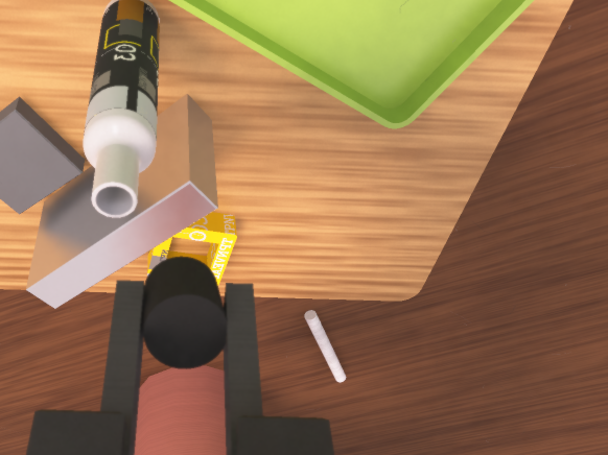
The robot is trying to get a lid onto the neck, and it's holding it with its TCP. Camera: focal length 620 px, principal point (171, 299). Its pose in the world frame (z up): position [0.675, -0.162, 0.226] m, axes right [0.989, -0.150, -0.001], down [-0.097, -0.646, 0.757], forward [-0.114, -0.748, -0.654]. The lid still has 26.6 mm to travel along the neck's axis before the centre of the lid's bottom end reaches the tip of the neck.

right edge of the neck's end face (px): (137, 202)
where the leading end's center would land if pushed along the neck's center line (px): (180, 216)
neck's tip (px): (114, 201)
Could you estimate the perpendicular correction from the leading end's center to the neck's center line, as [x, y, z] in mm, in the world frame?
[-16.3, 7.8, 0.0]
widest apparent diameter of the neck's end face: 46 px
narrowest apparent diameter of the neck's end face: 35 px
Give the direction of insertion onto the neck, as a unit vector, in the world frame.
[0.00, 0.00, -1.00]
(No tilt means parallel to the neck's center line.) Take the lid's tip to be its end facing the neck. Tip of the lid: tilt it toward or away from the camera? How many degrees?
Toward, 23°
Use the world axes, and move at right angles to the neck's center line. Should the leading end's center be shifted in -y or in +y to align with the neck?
+y
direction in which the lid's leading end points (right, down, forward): [-0.04, -0.44, 0.90]
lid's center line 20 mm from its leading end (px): (185, 330)
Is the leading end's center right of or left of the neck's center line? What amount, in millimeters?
right, 17.5 mm
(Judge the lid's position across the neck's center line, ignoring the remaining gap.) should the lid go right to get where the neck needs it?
no
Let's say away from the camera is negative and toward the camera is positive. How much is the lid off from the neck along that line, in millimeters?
-4.3 mm
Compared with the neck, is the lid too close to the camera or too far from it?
Too far
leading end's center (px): (180, 290)
